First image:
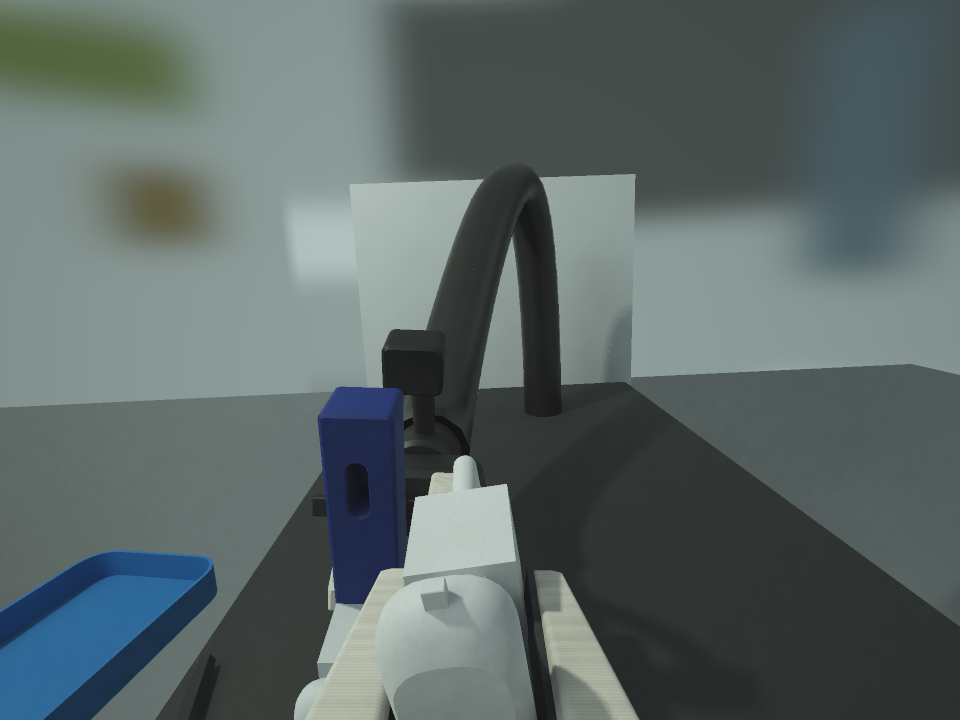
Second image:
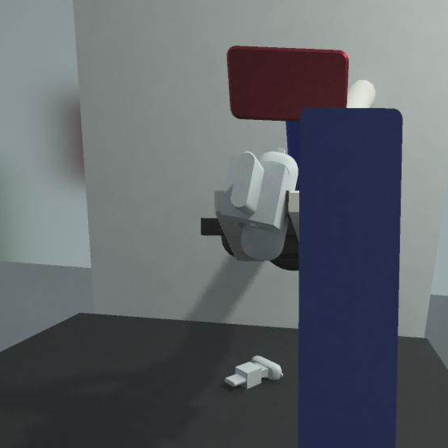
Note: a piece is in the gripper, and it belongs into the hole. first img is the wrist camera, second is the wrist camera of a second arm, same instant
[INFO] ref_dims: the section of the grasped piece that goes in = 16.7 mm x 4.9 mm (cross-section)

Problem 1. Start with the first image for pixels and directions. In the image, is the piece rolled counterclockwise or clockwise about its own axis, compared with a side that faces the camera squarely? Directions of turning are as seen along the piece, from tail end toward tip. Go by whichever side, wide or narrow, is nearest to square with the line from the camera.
Counterclockwise
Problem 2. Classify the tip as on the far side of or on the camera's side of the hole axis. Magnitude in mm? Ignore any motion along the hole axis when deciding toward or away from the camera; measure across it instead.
Camera's side, 23 mm
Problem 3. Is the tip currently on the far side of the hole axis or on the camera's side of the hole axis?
Camera's side
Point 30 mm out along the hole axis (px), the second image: [347, 243]
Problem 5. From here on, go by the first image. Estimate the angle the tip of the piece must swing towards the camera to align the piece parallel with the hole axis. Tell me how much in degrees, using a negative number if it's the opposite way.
-1
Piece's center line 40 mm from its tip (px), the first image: [469, 652]
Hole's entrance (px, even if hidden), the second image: [349, 237]
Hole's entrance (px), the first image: [357, 491]
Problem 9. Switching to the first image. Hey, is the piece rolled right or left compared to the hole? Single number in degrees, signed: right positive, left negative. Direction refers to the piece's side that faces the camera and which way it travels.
-11
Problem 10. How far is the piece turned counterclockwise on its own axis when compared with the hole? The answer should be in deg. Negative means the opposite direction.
11
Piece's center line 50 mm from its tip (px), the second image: [270, 207]
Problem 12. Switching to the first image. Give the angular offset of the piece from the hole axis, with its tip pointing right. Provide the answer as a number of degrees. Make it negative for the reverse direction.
-1
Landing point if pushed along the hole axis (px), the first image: [470, 439]
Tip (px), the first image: [469, 485]
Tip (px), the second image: [242, 179]
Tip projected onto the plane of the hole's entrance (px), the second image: [222, 162]
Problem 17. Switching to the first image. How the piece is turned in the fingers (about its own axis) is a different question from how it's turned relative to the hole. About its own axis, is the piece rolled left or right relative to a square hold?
Left
